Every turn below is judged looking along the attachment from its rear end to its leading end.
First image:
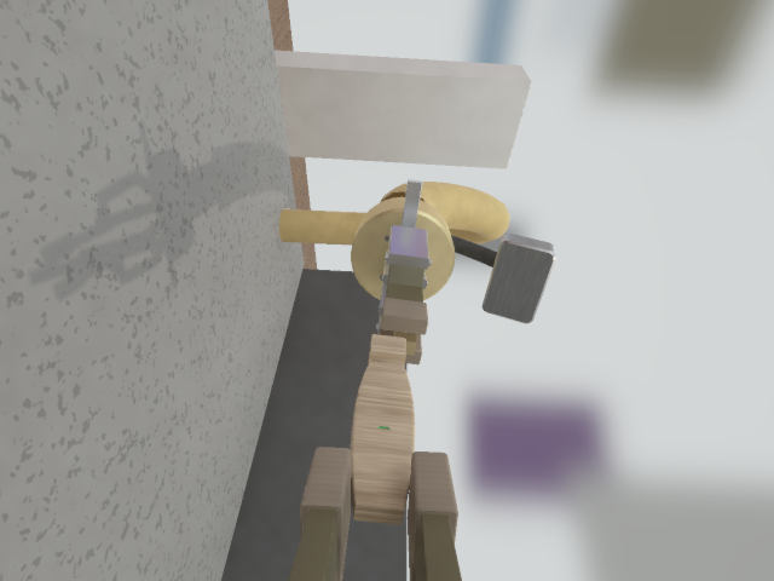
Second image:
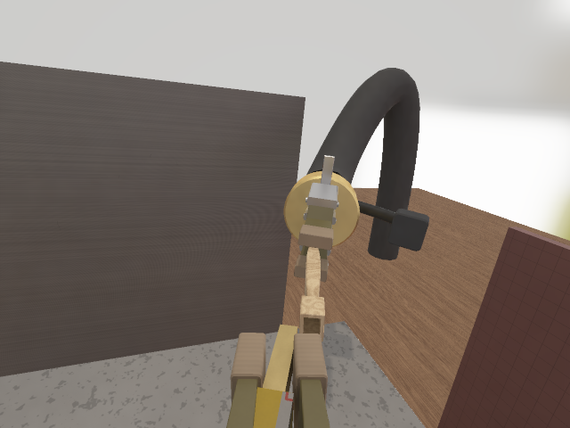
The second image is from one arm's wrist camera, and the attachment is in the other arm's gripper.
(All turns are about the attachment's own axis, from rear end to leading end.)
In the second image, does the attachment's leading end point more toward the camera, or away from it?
toward
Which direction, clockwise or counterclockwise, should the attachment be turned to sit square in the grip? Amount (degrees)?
4.5° counterclockwise
